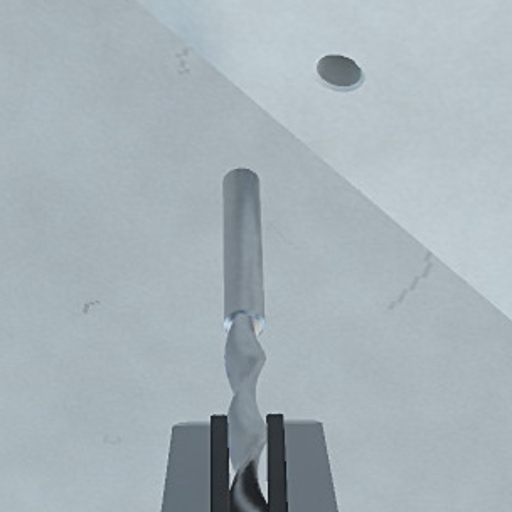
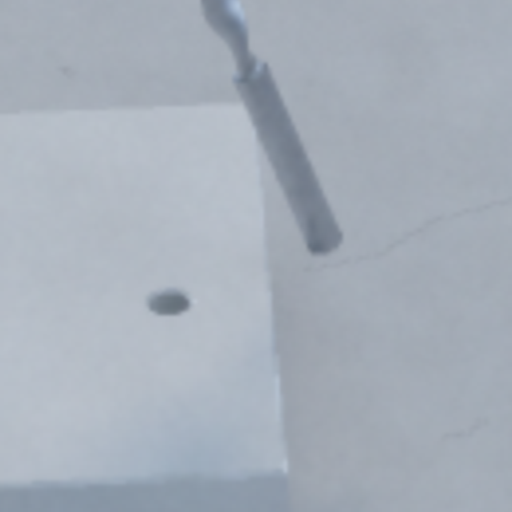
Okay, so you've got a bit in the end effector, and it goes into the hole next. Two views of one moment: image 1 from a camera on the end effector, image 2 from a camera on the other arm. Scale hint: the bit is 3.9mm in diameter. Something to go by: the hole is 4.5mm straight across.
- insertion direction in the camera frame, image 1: [0.27, -0.77, 0.58]
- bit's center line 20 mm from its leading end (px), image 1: (244, 306)
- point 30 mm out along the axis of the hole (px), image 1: (267, 317)
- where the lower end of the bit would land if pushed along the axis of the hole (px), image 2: (327, 273)
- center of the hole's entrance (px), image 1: (338, 73)
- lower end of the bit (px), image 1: (241, 180)
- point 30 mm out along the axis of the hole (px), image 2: (155, 50)
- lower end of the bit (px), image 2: (327, 245)
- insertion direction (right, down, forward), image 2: [0.02, 0.79, 0.62]
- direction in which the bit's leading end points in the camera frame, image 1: [0.02, -0.63, 0.78]
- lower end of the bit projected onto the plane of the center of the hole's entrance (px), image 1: (249, 156)
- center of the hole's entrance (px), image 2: (169, 301)

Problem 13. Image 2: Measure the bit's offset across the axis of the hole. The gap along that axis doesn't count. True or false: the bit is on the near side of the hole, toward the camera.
False

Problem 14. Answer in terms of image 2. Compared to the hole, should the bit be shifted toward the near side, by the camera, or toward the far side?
Toward the near side, 4.6 mm.
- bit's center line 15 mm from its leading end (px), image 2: (276, 132)

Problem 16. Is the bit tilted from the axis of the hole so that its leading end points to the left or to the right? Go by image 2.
right

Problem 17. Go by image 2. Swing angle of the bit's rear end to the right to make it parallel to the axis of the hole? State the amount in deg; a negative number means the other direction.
20
